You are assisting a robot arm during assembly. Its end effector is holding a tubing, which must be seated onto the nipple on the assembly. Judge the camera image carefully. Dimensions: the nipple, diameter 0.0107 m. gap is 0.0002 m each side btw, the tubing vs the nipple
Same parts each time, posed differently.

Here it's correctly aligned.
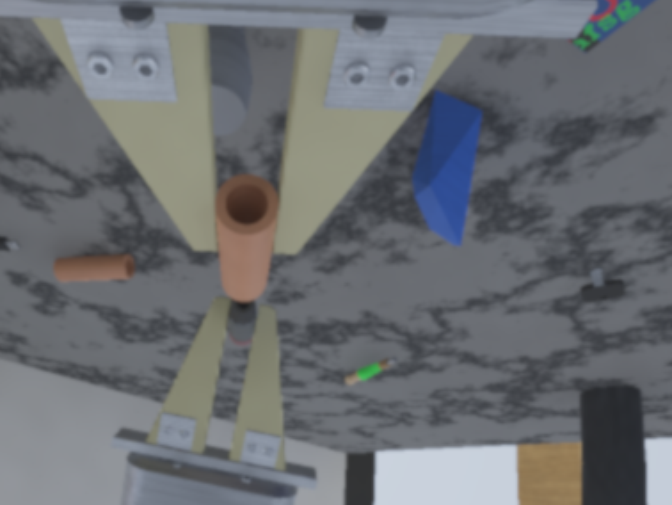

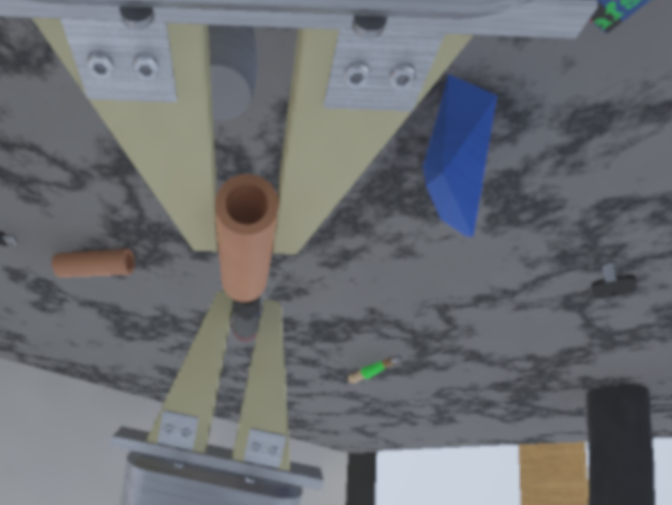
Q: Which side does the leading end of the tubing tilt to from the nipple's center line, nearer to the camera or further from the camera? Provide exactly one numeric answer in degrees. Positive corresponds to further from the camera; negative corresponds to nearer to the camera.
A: 0.0
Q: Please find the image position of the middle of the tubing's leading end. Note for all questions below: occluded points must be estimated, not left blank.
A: [244, 280]
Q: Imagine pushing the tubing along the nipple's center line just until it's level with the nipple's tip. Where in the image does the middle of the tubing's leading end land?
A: [243, 297]
